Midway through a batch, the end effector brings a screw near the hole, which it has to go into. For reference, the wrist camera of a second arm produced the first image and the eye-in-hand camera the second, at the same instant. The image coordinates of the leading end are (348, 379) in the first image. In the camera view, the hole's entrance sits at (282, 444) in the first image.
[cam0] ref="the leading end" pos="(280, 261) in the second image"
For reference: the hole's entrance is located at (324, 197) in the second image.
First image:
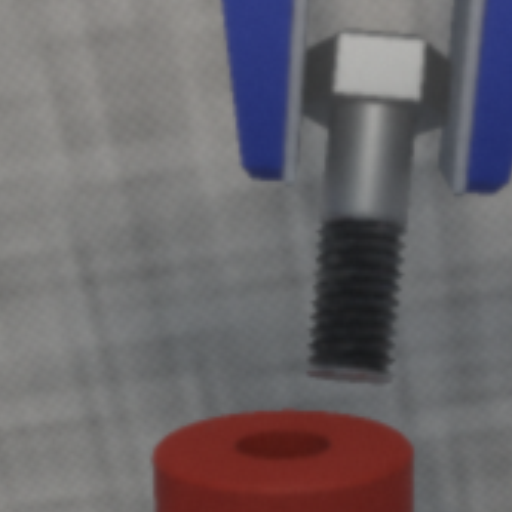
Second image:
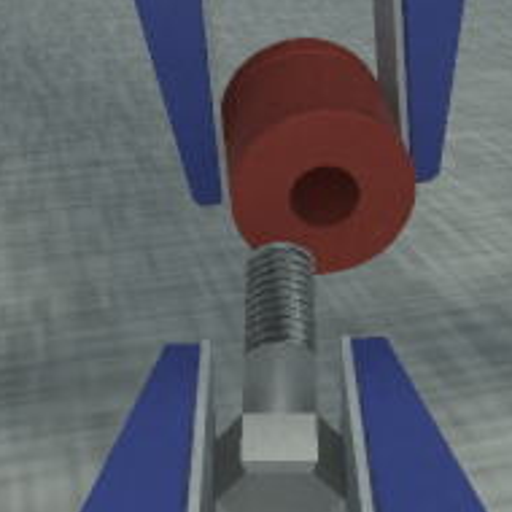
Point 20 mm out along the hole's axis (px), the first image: (277, 207)
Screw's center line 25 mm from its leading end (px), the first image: (374, 102)
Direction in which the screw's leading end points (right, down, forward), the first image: [-0.10, 0.99, -0.09]
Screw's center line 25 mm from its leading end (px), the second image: (279, 457)
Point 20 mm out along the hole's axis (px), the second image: (351, 292)
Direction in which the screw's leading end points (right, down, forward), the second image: [-0.01, -0.74, 0.67]
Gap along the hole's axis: 4.1 mm
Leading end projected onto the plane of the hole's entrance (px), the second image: (277, 243)
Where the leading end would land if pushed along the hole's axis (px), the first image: (348, 424)
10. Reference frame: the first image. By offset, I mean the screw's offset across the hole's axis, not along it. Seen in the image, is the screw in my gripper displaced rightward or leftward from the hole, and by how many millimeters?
Rightward, 5.7 mm
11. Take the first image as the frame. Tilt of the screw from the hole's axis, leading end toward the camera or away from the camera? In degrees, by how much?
Toward, 19°
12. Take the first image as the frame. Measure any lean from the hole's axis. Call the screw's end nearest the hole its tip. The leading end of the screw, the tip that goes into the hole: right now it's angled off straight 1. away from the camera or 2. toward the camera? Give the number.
2
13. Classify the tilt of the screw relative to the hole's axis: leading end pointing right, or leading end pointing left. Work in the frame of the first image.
Left
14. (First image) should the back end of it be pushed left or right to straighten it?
left
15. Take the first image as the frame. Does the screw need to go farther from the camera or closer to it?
Closer to the camera, by 5.8 mm.
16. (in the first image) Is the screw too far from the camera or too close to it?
Too far from the camera, by 5.8 mm.
